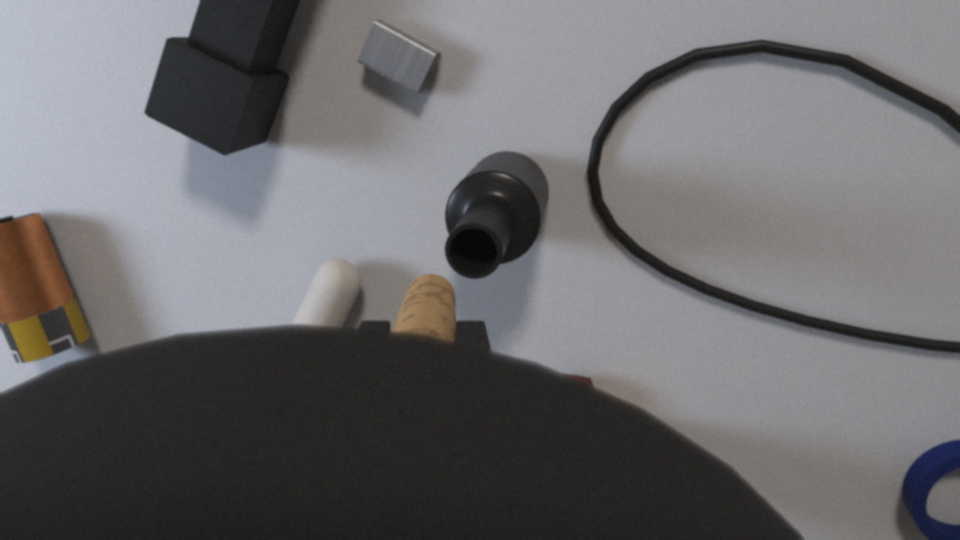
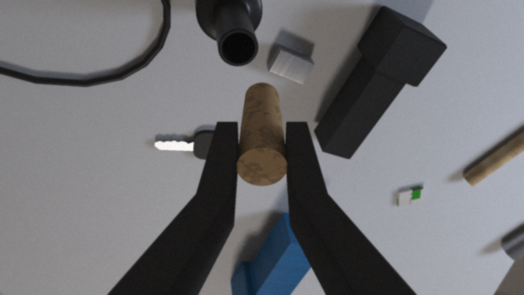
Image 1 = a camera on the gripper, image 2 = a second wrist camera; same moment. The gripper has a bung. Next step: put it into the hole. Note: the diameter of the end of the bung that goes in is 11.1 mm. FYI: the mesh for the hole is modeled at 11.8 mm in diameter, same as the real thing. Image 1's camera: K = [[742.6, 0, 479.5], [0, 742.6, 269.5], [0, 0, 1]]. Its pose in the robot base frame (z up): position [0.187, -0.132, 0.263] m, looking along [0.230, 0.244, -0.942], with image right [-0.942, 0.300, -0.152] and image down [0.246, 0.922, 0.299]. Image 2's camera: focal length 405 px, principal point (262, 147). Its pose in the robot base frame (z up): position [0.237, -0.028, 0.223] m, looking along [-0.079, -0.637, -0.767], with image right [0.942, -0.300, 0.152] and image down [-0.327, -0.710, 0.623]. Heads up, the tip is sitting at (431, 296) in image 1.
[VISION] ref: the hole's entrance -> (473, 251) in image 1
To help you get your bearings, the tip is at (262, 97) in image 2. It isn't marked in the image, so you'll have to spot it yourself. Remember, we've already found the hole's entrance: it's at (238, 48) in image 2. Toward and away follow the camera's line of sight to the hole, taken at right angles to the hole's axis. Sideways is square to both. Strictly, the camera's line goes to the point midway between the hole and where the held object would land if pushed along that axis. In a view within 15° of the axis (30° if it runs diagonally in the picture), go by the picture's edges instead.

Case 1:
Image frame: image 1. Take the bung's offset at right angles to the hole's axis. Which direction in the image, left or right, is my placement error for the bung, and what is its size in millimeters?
Left, 2.7 mm
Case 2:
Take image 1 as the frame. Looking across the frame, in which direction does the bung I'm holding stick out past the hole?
To the left.
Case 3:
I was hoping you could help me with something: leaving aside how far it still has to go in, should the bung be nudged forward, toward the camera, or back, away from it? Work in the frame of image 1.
forward
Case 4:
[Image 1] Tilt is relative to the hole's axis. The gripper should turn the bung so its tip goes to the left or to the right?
So the tip goes to the right.
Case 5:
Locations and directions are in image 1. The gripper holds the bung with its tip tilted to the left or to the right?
The tip is tilted to the left.
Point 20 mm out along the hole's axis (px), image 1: (458, 276)
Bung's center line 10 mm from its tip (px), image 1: (427, 314)
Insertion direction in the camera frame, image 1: [0.15, -0.30, 0.94]
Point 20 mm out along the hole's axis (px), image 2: (245, 76)
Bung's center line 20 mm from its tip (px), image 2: (262, 139)
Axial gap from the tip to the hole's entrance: 33.2 mm
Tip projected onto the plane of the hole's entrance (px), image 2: (247, 47)
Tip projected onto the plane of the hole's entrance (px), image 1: (460, 251)
